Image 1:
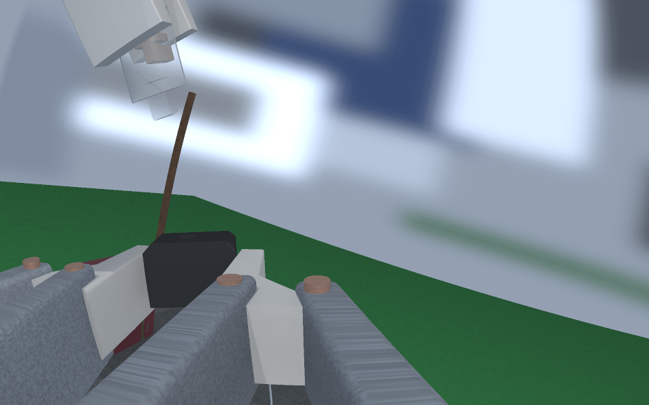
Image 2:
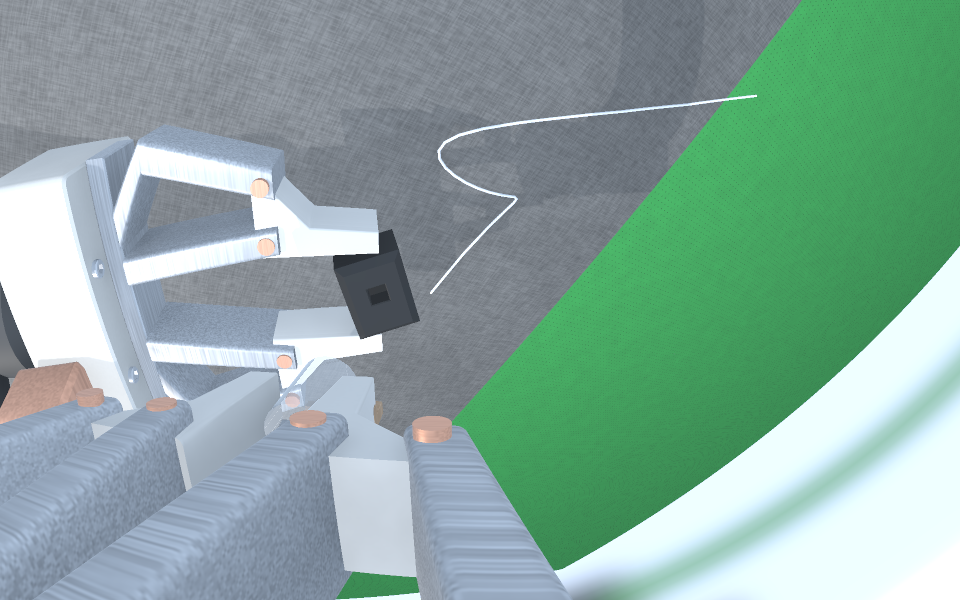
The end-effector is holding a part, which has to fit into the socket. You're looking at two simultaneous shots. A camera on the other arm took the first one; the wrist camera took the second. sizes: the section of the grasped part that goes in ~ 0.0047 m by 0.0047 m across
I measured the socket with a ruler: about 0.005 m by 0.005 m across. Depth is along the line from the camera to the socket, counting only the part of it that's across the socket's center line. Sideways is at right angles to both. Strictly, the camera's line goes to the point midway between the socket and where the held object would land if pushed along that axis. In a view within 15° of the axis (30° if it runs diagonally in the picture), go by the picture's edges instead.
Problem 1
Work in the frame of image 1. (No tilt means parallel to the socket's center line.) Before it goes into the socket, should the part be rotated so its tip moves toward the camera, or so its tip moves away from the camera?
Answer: It should be rotated so its tip moves toward the camera.
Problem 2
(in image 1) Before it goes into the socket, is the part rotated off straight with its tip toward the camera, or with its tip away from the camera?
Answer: It's rotated with its tip away from the camera.
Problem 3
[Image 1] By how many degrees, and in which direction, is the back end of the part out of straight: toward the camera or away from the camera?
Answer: 13°, toward the camera
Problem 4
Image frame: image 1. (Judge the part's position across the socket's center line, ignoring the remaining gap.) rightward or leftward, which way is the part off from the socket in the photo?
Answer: leftward
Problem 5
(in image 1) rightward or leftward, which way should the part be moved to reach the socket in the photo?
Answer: rightward
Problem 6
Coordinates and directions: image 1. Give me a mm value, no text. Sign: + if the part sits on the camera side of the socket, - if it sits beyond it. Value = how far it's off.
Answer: 11.5
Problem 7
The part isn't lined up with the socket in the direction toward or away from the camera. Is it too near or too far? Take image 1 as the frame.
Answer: Too near
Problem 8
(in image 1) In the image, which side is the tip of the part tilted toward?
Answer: Right
